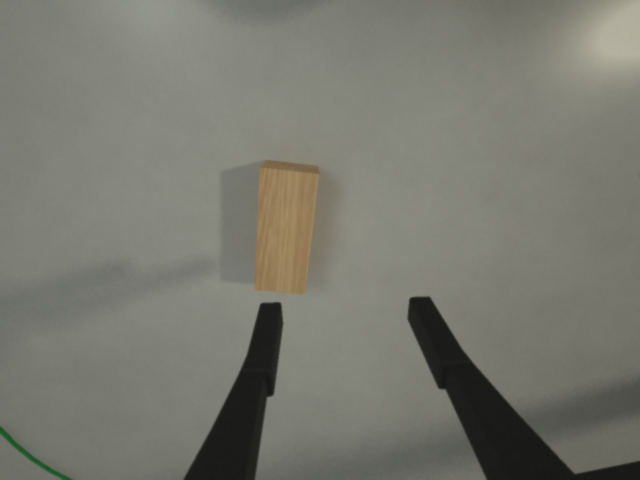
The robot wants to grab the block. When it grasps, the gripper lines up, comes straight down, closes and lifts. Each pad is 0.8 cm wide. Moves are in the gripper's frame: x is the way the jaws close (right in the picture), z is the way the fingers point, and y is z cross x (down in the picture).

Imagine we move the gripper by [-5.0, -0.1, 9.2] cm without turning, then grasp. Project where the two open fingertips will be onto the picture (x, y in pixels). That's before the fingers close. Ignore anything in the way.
[219, 229] and [293, 226]

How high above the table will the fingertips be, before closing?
0.5 cm

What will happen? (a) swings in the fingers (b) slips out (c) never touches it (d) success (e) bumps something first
e
